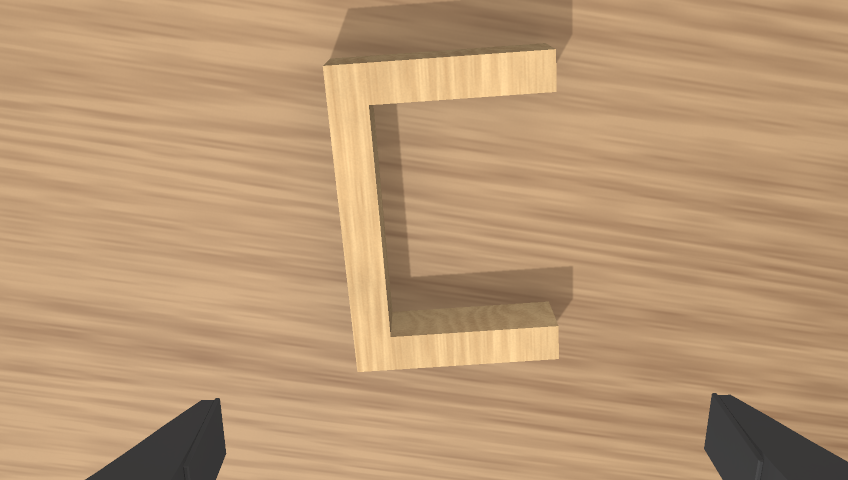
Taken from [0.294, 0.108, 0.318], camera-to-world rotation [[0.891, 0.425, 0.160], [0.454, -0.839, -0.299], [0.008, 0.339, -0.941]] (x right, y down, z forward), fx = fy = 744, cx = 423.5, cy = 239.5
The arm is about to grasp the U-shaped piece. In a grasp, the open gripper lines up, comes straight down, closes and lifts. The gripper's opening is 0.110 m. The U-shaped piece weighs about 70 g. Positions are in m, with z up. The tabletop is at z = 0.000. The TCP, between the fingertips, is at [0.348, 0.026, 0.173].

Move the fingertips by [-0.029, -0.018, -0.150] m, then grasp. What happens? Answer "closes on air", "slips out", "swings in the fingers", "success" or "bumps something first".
success

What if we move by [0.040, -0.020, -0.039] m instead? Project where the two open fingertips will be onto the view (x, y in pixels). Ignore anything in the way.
[358, 454] and [734, 450]

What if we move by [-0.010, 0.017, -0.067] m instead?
[266, 243] and [630, 240]

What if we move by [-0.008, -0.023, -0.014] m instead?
[175, 450] and [611, 446]

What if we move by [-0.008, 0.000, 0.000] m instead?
[189, 412] and [677, 407]
